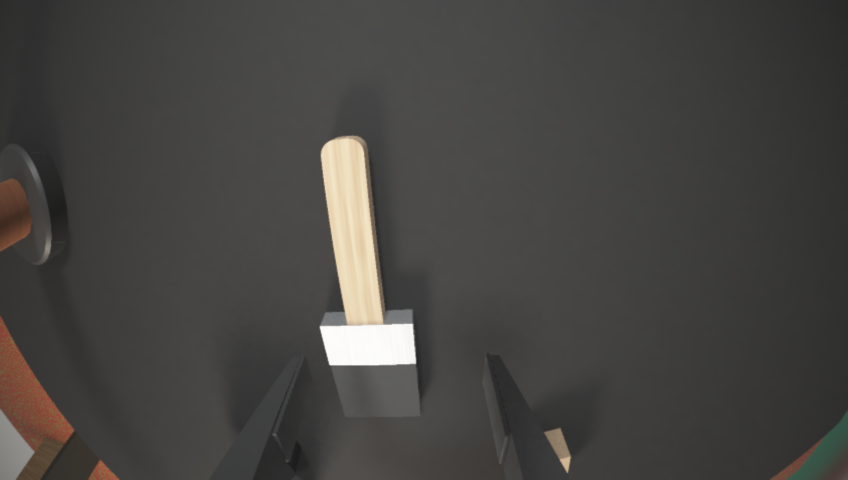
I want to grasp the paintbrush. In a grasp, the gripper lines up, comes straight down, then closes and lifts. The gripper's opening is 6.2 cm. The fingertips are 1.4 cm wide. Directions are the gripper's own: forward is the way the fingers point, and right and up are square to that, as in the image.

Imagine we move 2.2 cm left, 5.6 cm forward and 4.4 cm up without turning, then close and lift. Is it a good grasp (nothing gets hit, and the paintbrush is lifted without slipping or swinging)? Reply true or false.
true

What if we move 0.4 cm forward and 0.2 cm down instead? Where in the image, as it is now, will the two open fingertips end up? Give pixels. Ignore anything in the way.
(312, 366) and (480, 365)

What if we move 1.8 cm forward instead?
(320, 340) and (477, 338)
